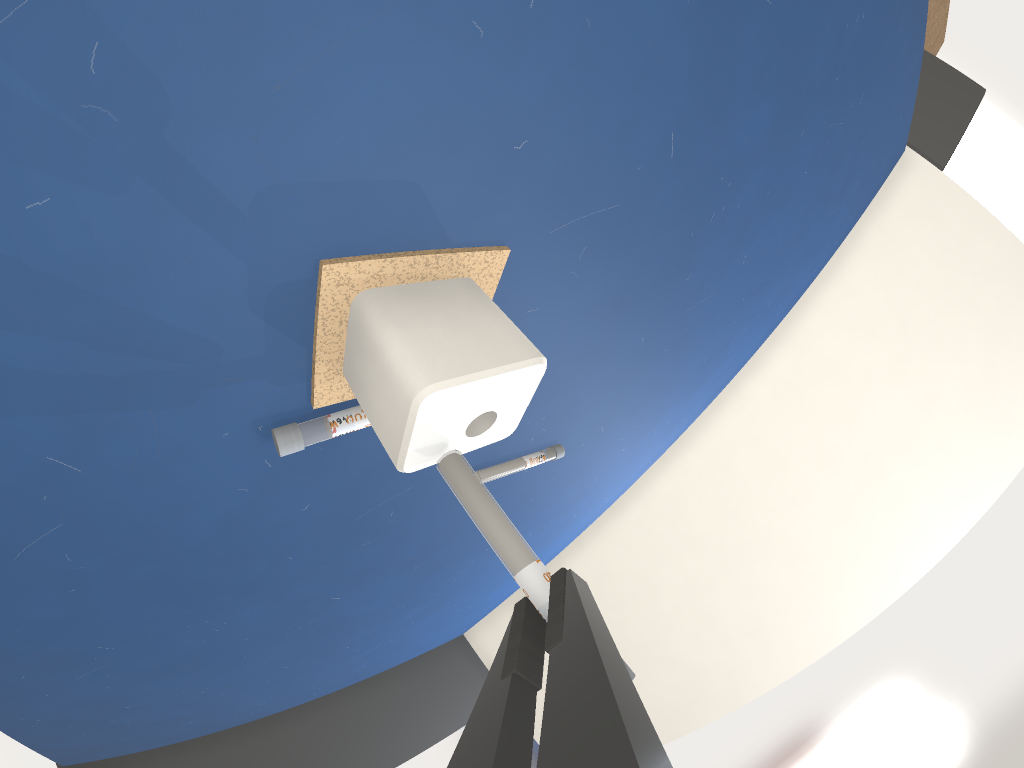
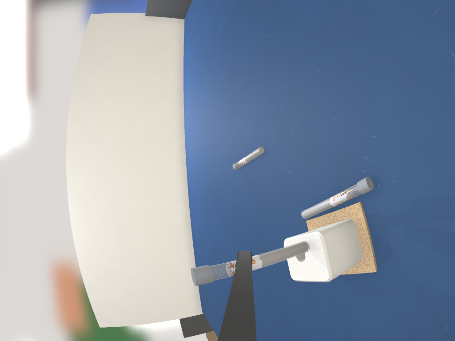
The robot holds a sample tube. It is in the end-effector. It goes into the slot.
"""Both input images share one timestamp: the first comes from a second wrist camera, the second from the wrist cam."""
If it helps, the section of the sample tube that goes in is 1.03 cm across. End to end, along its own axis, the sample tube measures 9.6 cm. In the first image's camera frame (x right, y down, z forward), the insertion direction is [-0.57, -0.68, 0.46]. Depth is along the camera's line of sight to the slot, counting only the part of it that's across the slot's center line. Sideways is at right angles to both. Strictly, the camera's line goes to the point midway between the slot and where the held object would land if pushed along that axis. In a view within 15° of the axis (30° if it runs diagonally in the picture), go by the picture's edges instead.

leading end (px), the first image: [447, 458]
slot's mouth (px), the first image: [481, 424]
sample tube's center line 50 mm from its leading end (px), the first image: [530, 574]
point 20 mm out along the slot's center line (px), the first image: [513, 466]
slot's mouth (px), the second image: [300, 255]
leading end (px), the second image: [306, 246]
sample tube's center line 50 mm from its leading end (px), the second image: [255, 262]
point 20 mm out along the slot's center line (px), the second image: [283, 261]
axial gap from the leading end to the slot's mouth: 3.9 mm
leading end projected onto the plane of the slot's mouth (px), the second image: [309, 244]
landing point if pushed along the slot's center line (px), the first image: [442, 450]

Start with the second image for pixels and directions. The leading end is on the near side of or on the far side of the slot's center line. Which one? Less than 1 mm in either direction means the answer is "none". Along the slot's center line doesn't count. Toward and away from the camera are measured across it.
near side

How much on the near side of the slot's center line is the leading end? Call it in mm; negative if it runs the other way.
+16.0
